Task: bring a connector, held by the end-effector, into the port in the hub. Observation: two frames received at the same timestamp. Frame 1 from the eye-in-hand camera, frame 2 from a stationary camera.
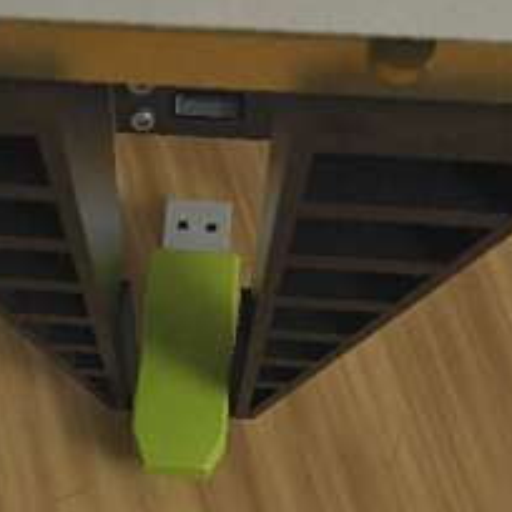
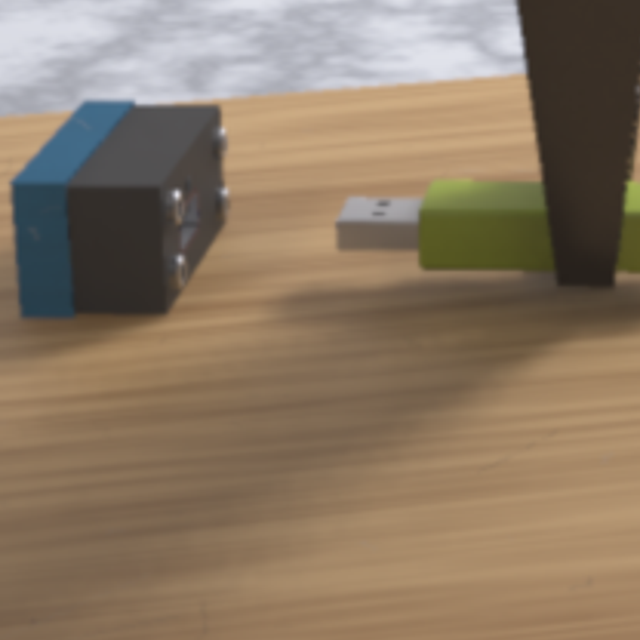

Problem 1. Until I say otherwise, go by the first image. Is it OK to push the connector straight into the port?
Yes. It's lined up and straight, so push it straight in.
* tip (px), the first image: (199, 207)
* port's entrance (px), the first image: (208, 105)
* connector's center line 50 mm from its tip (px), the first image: (176, 458)
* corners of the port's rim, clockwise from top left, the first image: (175, 93), (241, 97), (239, 117), (175, 114)
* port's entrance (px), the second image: (189, 220)
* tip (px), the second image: (342, 223)
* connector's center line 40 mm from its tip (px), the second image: (621, 227)
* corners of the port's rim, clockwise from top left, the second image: (196, 191), (198, 225), (181, 250), (179, 215)
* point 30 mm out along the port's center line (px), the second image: (394, 223)
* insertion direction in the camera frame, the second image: [-0.98, -0.04, 0.17]
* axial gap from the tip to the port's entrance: 22.5 mm
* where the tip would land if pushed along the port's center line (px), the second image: (189, 221)
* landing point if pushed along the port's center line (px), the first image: (208, 106)
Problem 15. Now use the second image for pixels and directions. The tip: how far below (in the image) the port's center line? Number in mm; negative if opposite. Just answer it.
0.1
